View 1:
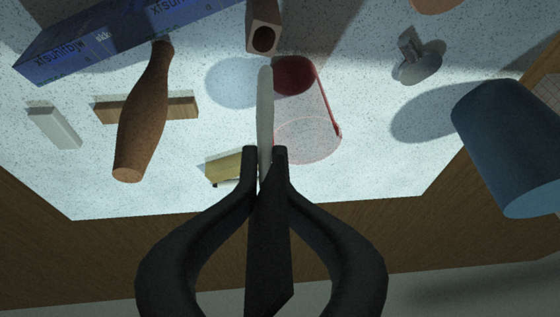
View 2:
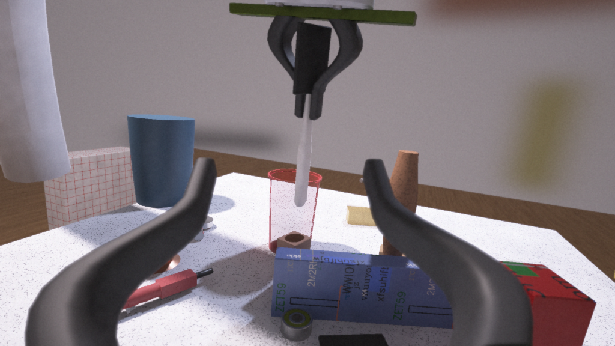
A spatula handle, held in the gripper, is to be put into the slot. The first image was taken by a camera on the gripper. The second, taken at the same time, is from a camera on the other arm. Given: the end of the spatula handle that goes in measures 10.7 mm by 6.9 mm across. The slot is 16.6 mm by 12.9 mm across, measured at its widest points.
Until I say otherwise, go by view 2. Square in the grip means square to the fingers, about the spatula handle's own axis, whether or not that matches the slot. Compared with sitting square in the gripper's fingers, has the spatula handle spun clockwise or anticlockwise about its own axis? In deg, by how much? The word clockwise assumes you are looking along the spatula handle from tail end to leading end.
Clockwise, 17 degrees
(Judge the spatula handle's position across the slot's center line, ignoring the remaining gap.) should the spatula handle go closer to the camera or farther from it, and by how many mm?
closer to the camera, 3.1 mm
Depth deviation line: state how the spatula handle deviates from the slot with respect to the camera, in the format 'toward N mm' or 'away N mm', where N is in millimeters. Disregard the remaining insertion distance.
away 3.1 mm
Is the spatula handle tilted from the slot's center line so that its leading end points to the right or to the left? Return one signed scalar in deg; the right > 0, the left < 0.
0
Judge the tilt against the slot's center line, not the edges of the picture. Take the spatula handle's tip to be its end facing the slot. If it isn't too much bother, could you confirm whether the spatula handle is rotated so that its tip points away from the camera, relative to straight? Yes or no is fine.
Yes
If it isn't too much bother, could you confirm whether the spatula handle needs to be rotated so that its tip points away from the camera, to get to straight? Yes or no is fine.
No
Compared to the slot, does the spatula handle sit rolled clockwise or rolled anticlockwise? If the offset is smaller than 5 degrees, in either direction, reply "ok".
ok
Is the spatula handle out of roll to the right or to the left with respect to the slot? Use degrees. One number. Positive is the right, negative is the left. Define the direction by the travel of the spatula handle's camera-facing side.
-3
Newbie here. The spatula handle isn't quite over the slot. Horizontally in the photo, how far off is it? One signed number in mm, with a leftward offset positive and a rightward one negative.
-2.1 mm
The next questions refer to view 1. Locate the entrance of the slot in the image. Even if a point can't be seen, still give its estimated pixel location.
[263, 39]
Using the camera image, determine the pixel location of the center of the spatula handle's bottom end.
[265, 70]
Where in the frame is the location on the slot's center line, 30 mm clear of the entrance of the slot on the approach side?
[267, 70]
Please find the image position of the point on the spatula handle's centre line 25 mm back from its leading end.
[265, 94]
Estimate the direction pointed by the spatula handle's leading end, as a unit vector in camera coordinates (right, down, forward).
[-0.04, -0.68, 0.73]
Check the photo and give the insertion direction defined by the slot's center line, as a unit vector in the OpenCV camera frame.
[-0.09, -0.79, 0.61]
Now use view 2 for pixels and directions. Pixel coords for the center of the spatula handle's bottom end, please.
[300, 205]
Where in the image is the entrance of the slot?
[294, 237]
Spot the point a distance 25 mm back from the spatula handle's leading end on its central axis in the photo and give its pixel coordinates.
[302, 174]
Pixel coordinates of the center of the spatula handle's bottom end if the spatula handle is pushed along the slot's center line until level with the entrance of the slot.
[297, 236]
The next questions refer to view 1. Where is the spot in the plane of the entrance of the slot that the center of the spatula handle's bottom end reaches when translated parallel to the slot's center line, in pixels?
[262, 45]
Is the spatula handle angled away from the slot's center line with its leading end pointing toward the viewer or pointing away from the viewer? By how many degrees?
Away, 9 degrees
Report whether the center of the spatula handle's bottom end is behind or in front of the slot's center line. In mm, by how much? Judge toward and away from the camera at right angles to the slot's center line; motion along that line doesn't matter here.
Behind, 3.6 mm
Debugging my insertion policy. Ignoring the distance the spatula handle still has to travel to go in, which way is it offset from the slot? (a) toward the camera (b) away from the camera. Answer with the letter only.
b
